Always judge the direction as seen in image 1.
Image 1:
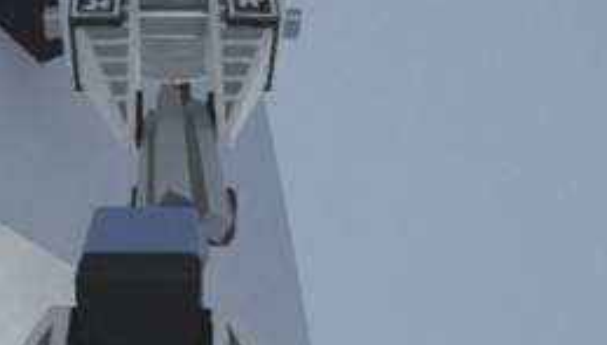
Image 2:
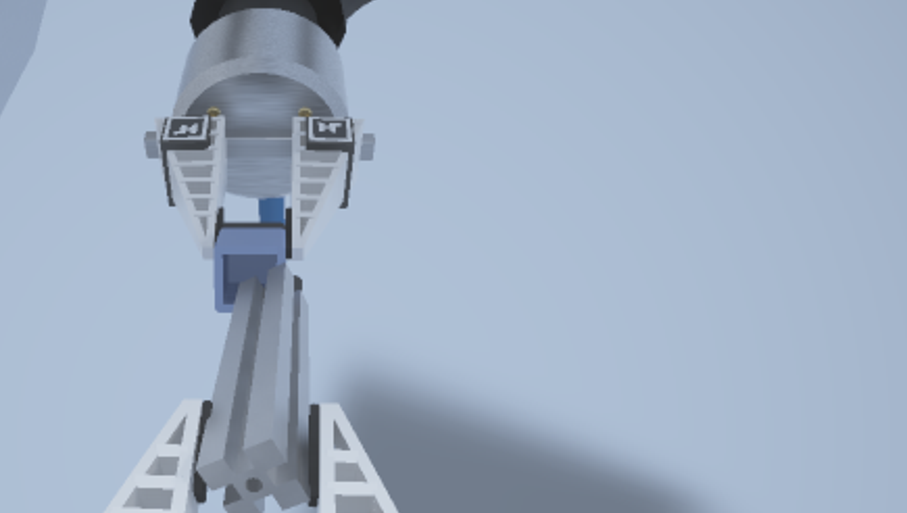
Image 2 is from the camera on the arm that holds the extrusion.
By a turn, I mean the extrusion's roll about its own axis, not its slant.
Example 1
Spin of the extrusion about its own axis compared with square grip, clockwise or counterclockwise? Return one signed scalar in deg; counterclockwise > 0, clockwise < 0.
-28

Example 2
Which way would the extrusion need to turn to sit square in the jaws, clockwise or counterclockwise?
counterclockwise
